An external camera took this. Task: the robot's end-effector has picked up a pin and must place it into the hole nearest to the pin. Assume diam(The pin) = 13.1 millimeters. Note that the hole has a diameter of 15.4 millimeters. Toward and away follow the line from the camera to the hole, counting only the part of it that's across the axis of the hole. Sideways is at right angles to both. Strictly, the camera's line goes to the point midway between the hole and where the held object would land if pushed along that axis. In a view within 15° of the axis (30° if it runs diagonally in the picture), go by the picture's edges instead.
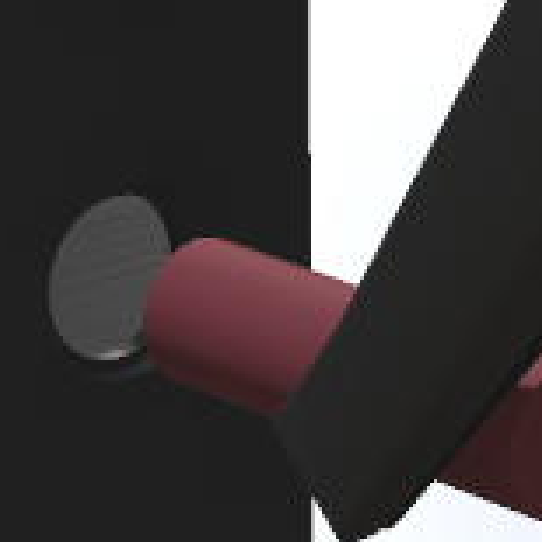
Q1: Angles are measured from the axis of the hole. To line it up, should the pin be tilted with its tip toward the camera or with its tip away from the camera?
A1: Tilt it 1.7° with its tip away from the camera.

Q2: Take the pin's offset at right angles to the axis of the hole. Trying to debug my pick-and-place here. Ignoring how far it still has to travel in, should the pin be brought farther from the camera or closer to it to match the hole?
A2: Closer

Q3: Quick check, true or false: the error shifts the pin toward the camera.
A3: False

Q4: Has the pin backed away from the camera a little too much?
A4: Yes
